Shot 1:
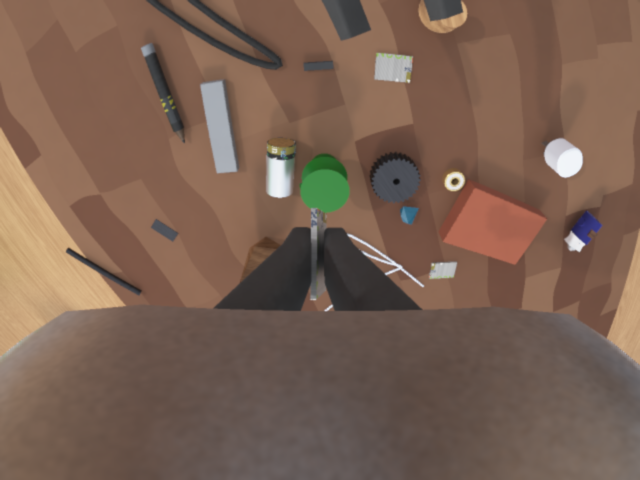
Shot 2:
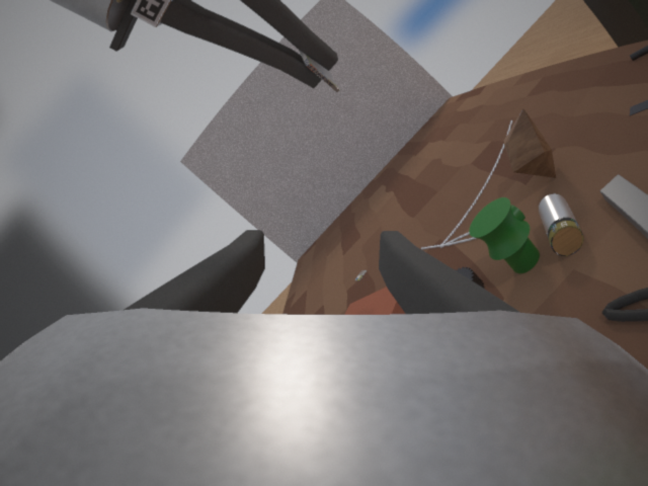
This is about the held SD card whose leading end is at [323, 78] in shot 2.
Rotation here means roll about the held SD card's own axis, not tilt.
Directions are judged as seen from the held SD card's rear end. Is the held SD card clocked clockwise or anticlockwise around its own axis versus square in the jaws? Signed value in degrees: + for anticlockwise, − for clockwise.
9
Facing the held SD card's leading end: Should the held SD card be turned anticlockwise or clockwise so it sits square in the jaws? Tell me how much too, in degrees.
9 degrees anticlockwise
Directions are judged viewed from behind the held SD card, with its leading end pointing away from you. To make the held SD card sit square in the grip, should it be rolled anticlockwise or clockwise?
clockwise
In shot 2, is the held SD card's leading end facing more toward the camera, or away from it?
toward
